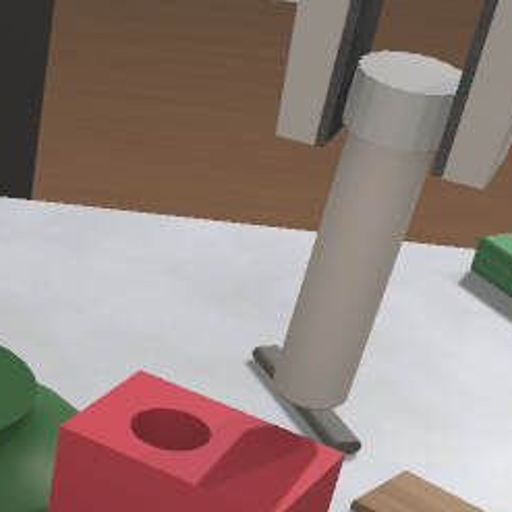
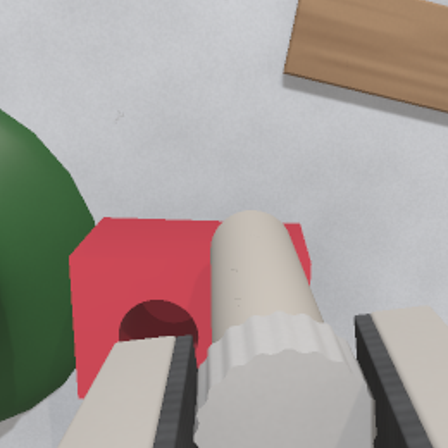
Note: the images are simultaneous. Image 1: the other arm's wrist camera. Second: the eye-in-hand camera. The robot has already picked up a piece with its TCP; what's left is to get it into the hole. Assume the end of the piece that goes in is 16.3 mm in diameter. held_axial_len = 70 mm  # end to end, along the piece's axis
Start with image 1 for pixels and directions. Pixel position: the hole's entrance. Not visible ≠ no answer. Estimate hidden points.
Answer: [170, 429]
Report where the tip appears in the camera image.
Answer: [308, 391]
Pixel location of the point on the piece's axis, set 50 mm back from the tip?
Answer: [380, 173]
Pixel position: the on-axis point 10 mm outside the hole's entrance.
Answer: [178, 388]
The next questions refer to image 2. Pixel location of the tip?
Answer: [251, 248]
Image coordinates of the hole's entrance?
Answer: [158, 337]
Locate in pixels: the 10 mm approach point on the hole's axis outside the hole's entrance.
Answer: [152, 355]
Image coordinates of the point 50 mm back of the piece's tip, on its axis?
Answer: [272, 356]
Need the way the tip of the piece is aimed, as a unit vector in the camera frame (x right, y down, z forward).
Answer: [-0.11, -0.37, 0.92]
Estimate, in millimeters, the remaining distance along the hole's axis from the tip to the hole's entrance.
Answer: 7.8 mm
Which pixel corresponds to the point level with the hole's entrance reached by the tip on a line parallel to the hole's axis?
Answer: [251, 239]
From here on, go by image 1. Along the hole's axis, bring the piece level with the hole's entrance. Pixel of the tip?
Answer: [300, 422]
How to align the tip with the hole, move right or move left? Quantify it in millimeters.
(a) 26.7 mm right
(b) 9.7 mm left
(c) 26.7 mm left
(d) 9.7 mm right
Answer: c
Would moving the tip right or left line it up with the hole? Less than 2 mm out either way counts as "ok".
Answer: left
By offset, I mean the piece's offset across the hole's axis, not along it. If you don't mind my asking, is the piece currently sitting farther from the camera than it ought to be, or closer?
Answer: farther
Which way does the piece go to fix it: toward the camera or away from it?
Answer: Toward the camera, 14.0 mm.
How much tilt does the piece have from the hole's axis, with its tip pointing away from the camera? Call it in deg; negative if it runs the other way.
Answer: 2
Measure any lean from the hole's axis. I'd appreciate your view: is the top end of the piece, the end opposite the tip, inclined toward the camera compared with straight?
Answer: Yes
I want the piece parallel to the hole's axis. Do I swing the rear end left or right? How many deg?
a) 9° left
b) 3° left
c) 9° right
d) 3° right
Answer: b
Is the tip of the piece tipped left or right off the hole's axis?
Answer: left
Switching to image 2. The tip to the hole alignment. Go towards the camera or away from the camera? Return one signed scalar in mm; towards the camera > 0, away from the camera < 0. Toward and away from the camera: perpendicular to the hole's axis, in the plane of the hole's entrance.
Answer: -25.9
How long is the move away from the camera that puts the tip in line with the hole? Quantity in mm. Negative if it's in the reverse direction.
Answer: 25.9
